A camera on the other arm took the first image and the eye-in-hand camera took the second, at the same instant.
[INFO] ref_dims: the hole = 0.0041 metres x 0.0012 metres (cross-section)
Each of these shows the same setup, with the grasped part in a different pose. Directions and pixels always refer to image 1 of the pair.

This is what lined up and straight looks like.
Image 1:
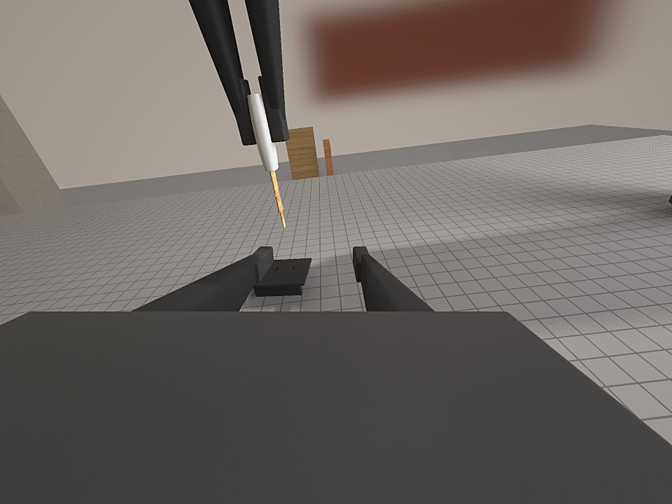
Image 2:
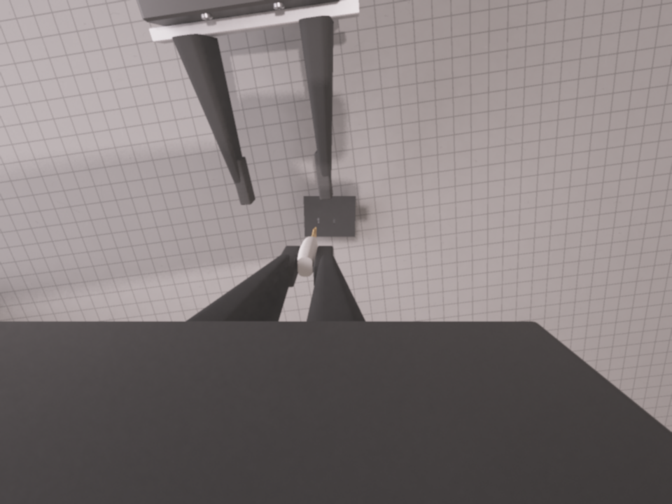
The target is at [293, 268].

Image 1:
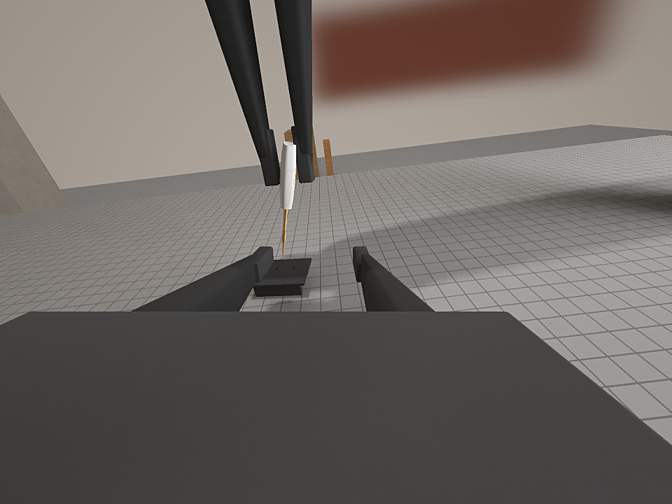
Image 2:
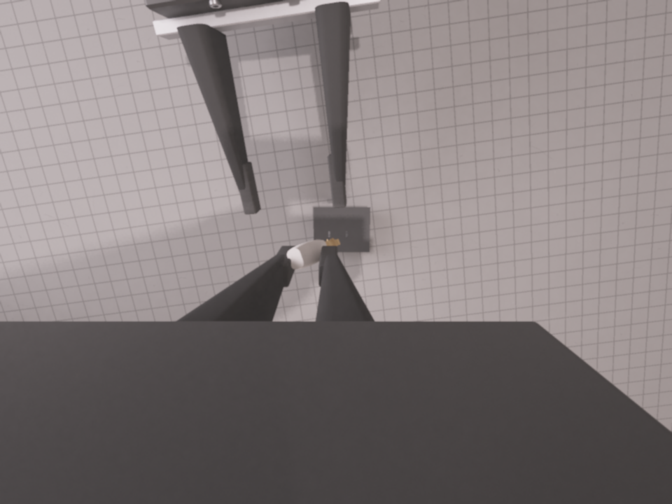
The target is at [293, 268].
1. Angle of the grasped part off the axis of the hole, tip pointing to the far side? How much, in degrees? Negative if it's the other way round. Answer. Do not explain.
+8
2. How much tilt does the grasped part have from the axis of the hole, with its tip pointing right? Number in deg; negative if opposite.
-14
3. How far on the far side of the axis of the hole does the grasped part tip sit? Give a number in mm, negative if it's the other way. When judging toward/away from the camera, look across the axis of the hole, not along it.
+5
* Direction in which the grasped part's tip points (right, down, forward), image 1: [-0.16, 0.82, 0.55]
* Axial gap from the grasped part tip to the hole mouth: 9 mm

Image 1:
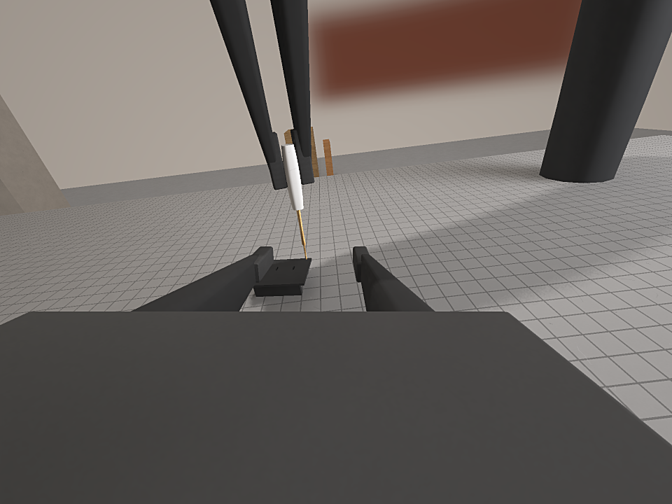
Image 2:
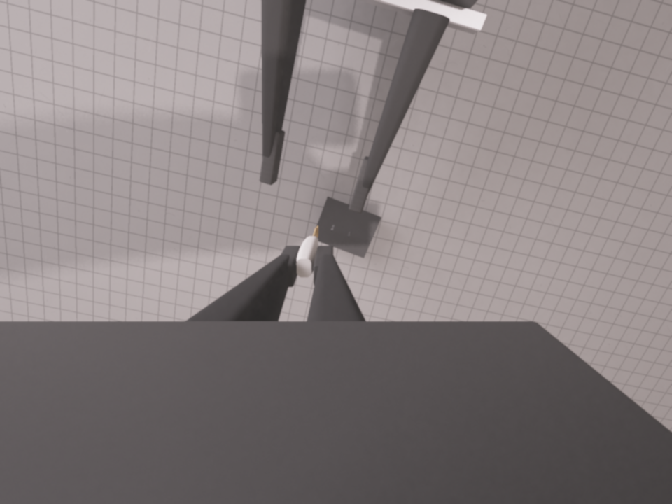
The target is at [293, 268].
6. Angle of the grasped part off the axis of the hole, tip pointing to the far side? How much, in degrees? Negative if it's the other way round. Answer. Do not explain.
-1
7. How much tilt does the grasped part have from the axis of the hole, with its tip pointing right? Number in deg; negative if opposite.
-1
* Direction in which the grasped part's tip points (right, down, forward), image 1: [0.09, 0.88, 0.47]
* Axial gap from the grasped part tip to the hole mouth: 6 mm

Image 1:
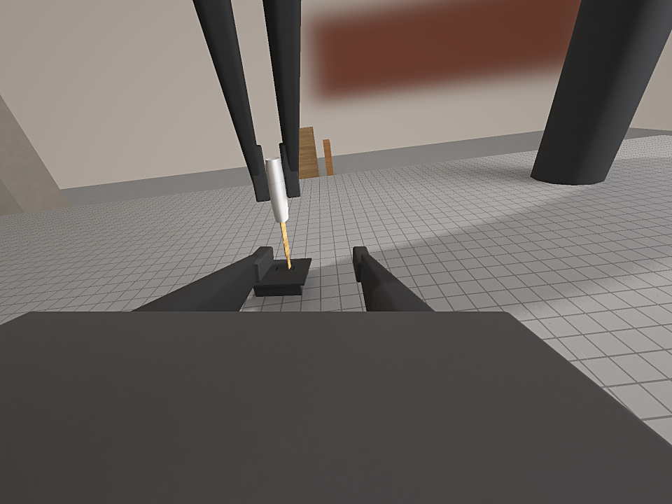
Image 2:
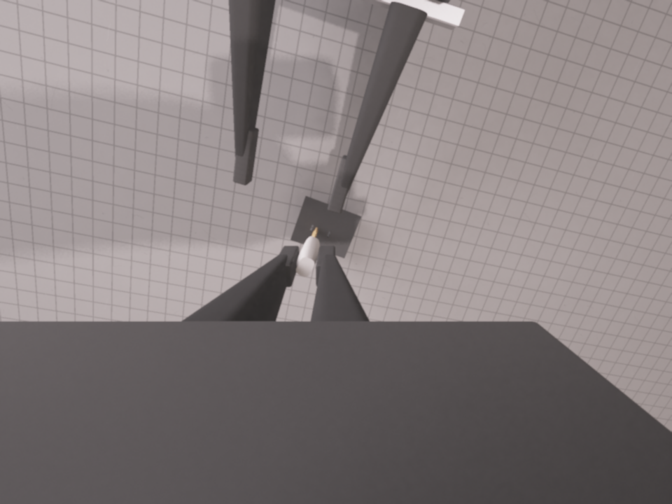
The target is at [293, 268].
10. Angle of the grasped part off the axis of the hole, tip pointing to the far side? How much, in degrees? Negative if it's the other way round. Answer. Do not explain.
+1
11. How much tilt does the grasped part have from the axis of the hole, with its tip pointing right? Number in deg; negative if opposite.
-3
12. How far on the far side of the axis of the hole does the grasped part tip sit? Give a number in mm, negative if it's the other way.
+1
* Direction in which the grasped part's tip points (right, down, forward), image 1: [0.04, 0.87, 0.50]
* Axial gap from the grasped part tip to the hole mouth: 0 mm

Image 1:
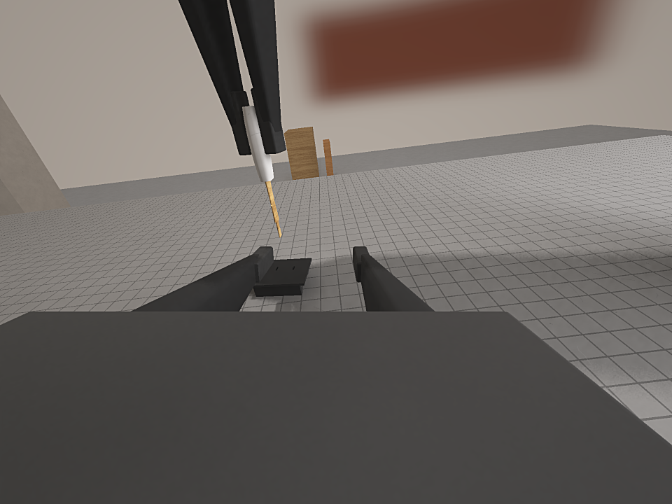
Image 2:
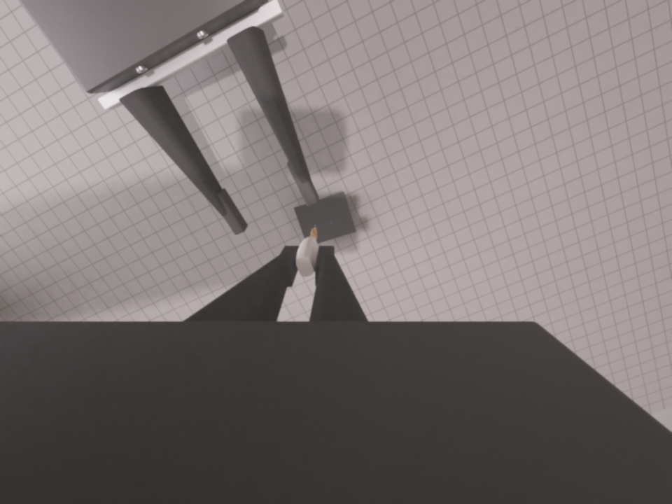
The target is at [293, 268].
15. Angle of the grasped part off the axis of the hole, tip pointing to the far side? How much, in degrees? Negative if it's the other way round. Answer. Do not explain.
0
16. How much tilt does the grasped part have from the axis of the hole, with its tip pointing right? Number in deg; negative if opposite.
0
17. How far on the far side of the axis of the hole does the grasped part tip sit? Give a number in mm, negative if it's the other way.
-2
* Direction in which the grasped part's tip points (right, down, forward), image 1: [0.11, 0.86, 0.49]
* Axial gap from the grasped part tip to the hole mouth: 25 mm
